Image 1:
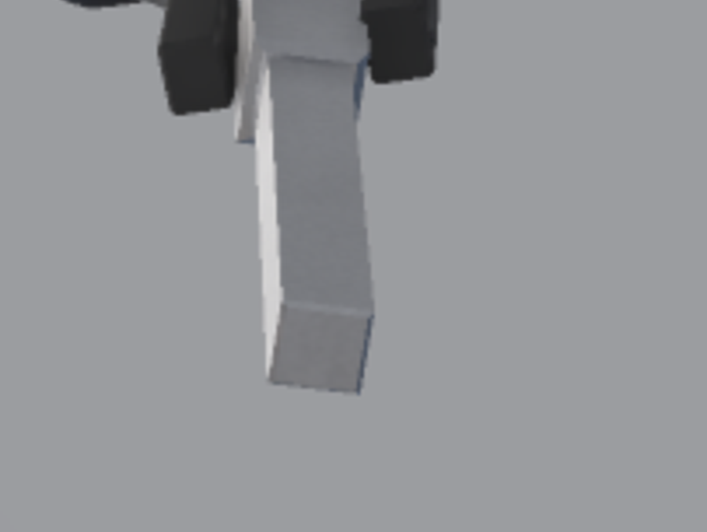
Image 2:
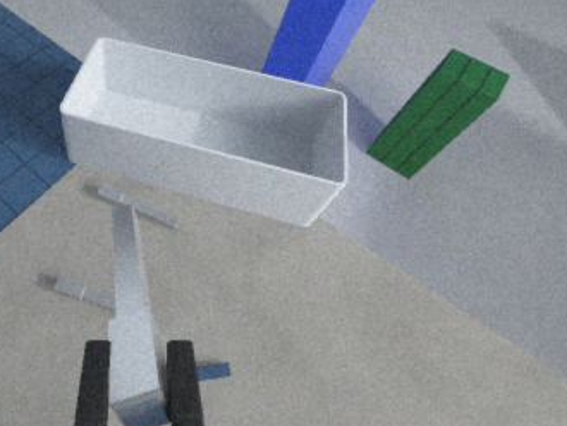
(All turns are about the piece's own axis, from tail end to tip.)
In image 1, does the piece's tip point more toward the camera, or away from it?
toward

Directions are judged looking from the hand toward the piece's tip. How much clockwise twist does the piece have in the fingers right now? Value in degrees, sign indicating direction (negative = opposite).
-20
